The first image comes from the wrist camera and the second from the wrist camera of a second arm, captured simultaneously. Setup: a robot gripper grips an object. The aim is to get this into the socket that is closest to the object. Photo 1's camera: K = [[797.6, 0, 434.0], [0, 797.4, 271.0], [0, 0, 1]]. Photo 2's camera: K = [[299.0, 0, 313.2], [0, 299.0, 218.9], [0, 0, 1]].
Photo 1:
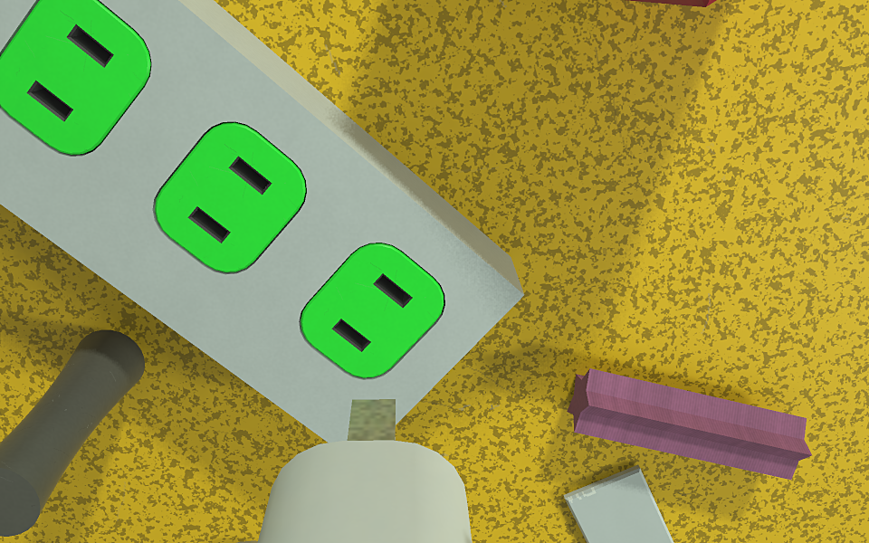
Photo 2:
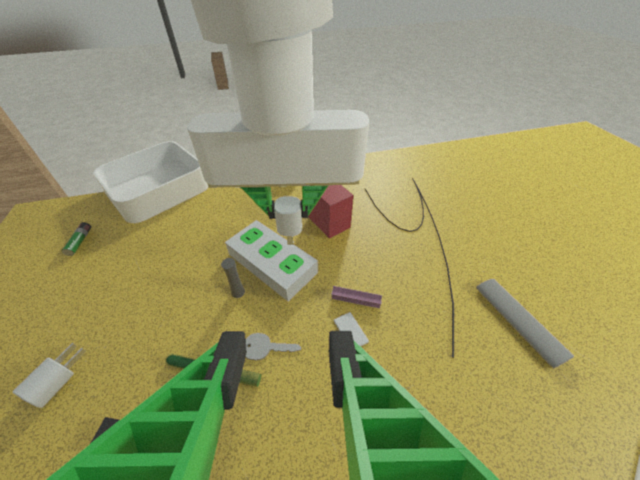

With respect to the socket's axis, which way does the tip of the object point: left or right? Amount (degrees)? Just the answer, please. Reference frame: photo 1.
left, 1°

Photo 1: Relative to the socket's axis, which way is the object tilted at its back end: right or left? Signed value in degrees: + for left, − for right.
-1

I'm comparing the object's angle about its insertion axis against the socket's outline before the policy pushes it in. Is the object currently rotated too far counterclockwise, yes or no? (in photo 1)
Yes.

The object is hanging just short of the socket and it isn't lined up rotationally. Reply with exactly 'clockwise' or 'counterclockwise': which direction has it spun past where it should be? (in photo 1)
counterclockwise

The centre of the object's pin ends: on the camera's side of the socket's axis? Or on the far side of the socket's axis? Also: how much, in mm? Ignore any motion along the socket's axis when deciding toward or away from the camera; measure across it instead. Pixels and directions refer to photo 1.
far side, 2 mm

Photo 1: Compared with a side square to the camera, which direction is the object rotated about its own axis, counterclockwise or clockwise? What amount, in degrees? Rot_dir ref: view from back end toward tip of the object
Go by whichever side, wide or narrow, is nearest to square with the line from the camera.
counterclockwise, 4°

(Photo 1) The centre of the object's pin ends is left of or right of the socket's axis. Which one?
right
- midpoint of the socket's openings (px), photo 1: (372, 313)
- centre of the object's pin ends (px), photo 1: (374, 440)
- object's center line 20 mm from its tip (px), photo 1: (369, 527)
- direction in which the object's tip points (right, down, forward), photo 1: [-0.04, -0.35, 0.94]
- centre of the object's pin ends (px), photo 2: (290, 240)
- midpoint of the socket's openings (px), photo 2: (291, 263)
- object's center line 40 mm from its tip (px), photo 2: (288, 212)
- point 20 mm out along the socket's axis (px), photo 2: (290, 252)
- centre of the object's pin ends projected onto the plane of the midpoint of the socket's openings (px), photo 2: (293, 265)
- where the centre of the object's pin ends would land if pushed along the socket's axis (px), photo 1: (384, 324)

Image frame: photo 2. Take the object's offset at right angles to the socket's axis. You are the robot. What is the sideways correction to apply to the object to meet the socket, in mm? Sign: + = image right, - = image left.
-2 mm

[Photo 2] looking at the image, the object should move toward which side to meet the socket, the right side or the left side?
the left side

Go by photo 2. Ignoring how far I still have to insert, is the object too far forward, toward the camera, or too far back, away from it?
It's too far forward.
